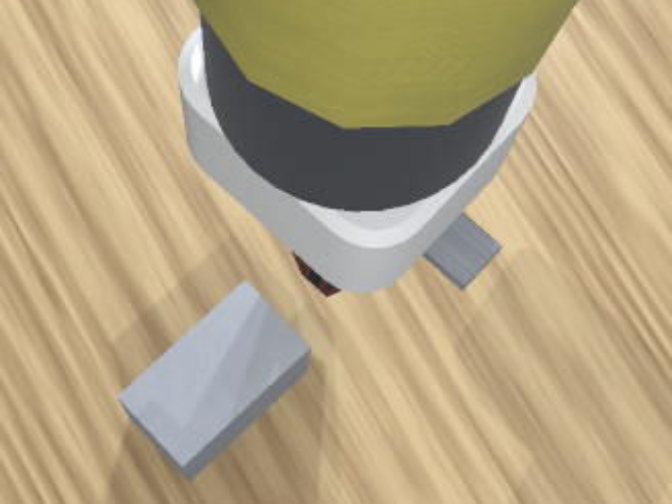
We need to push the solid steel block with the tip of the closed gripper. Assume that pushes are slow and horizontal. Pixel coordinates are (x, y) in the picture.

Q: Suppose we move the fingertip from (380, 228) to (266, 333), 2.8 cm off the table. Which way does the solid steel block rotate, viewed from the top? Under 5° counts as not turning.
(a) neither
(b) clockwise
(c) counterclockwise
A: a
